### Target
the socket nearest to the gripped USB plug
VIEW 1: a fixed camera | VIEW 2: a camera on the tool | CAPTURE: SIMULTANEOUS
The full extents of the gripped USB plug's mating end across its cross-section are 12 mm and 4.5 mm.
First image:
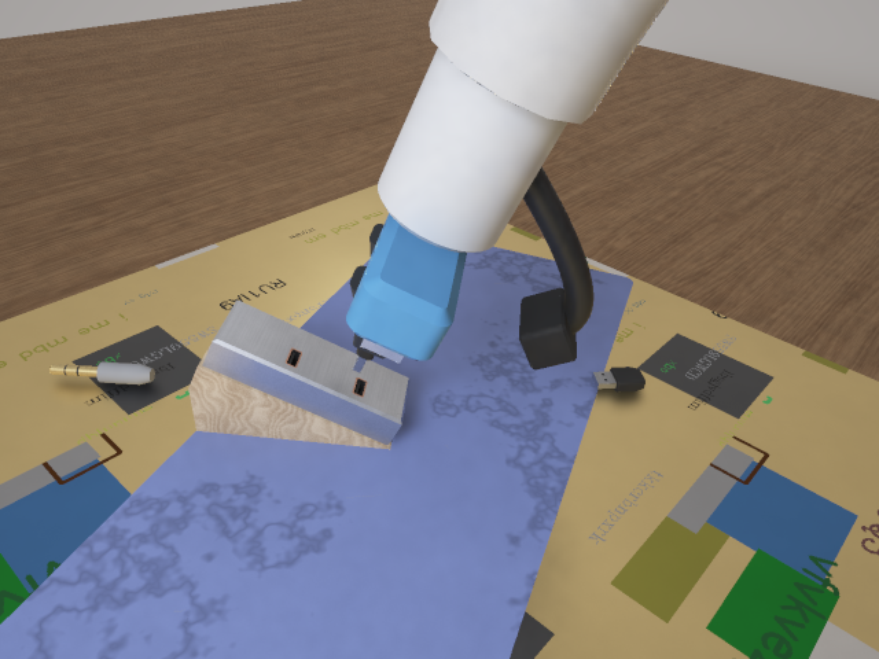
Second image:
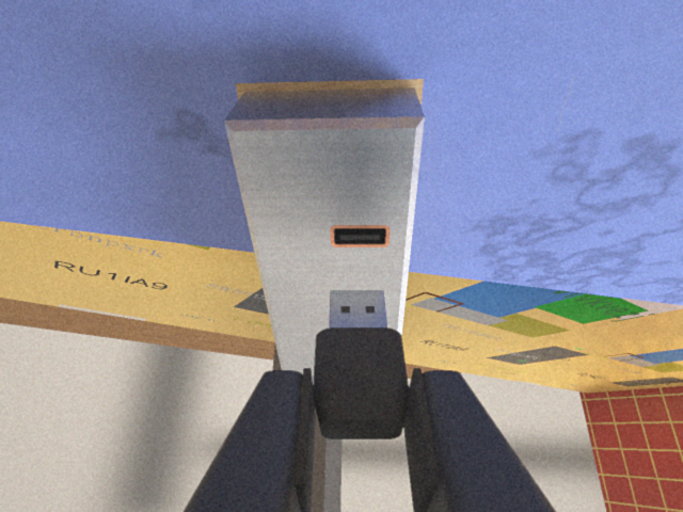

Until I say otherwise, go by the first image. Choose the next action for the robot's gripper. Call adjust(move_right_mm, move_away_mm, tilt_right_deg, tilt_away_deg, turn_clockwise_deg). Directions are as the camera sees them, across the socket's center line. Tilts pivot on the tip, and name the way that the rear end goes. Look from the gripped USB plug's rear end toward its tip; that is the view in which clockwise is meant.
adjust(6.9, 0.4, 2, 3, -2)
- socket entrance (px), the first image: (359, 387)
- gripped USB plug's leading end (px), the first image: (358, 364)
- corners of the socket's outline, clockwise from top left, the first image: (357, 378), (366, 381), (362, 396), (353, 392)
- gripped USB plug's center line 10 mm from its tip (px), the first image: (365, 351)
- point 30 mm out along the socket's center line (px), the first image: (382, 349)
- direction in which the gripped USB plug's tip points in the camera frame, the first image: [-0.42, 0.71, 0.57]
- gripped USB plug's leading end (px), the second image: (356, 296)
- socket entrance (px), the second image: (359, 236)
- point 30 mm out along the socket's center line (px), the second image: (359, 336)
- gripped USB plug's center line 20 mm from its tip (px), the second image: (359, 376)
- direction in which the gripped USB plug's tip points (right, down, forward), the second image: [0.00, -0.68, 0.73]
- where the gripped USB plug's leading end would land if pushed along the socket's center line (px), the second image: (357, 258)
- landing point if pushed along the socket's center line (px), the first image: (348, 381)
